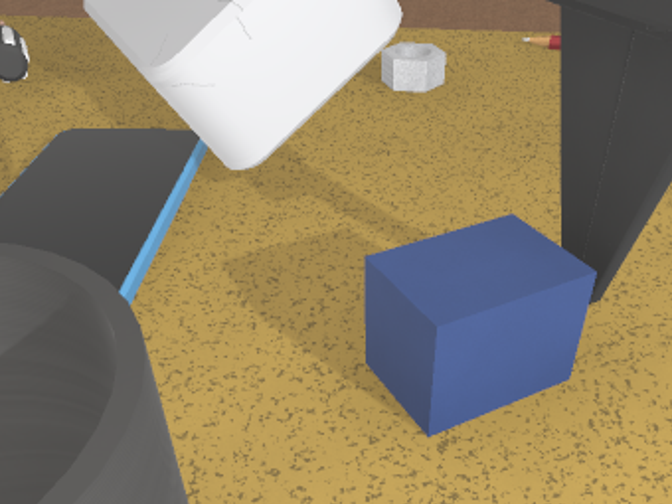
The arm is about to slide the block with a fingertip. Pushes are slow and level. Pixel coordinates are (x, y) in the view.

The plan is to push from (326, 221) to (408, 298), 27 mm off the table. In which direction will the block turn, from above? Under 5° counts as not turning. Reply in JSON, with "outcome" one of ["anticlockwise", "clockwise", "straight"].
{"outcome": "anticlockwise"}
